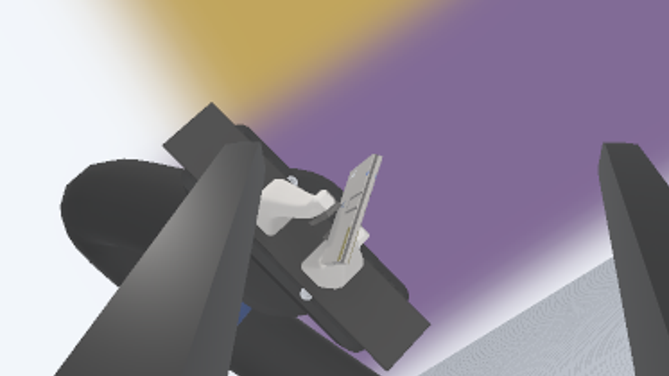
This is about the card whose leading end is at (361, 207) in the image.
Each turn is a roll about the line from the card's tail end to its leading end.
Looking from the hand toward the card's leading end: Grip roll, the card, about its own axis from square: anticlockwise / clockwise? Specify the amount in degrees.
Clockwise, 27°
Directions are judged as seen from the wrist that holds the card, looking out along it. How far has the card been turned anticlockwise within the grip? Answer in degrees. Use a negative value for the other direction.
-27
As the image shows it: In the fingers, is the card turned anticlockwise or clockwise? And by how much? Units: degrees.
Anticlockwise, 27°
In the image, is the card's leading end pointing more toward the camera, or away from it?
Toward
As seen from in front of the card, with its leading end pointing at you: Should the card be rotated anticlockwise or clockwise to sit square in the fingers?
Clockwise
